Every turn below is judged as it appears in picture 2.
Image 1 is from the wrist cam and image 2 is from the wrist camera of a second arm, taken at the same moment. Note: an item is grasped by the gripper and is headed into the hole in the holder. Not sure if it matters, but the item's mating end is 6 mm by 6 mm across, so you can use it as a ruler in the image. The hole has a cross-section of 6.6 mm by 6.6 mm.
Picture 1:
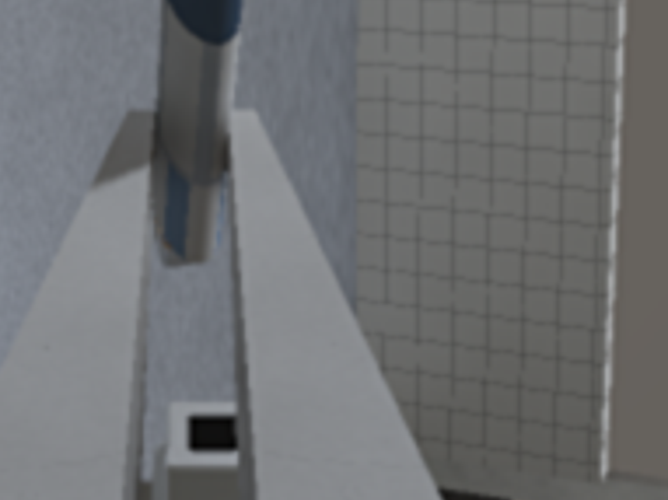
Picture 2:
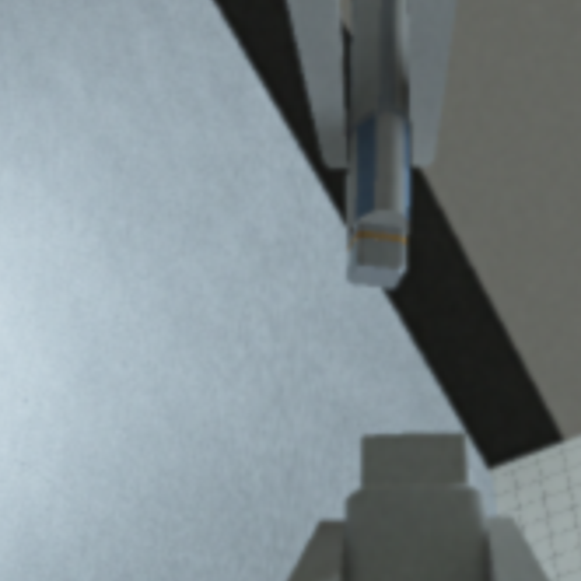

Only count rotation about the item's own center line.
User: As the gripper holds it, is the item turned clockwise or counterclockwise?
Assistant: clockwise
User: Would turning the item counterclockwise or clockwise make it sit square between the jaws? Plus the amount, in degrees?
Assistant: 14.9 degrees counterclockwise
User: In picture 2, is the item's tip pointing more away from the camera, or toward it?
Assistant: toward
